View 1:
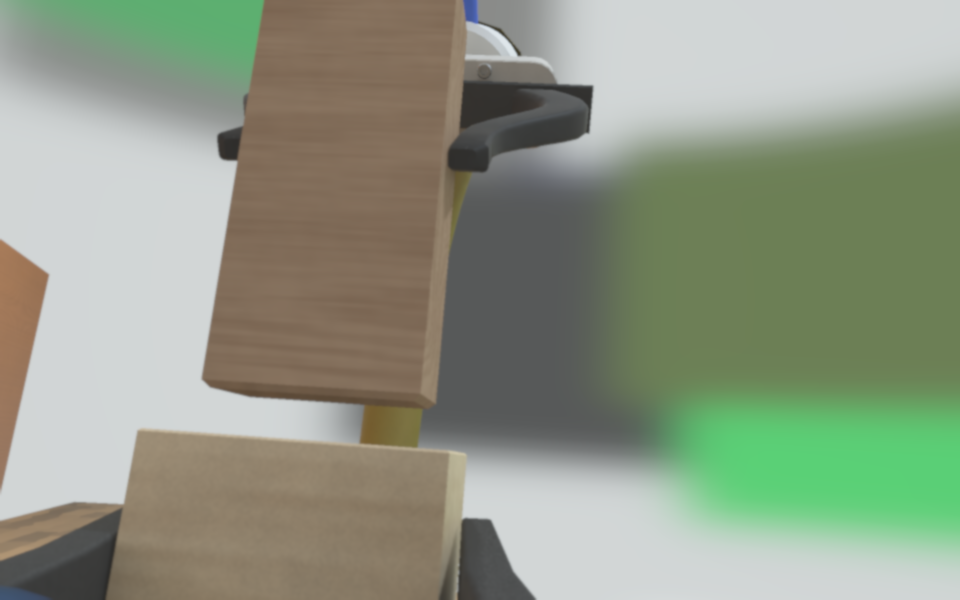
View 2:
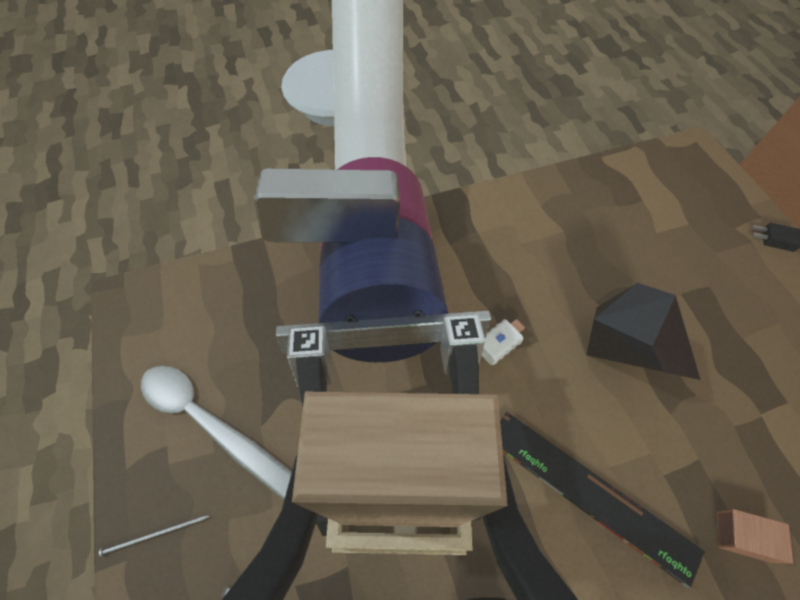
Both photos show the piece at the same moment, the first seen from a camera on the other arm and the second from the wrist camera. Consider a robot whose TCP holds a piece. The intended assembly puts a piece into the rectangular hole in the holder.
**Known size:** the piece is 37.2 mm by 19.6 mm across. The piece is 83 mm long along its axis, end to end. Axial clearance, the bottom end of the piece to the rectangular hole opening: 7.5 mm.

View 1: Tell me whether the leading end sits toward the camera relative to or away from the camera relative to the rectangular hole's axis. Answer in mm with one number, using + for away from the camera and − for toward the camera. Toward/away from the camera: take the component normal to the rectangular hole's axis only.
-0.5

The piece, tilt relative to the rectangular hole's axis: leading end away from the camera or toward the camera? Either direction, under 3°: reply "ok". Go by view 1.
ok
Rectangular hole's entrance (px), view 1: (320, 442)
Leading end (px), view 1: (325, 399)
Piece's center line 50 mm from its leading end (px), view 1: (356, 143)
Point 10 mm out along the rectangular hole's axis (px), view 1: (327, 385)
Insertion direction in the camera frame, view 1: [-0.07, 0.97, -0.23]
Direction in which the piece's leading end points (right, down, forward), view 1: [-0.07, 0.97, -0.23]
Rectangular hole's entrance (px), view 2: (399, 497)
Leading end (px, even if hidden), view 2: (399, 493)
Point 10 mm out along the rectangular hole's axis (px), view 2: (399, 494)
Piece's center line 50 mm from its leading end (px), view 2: (400, 471)
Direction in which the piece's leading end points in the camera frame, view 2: [0.00, 0.48, 0.88]
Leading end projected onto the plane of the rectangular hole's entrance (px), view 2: (399, 496)
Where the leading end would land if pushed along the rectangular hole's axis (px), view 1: (320, 442)
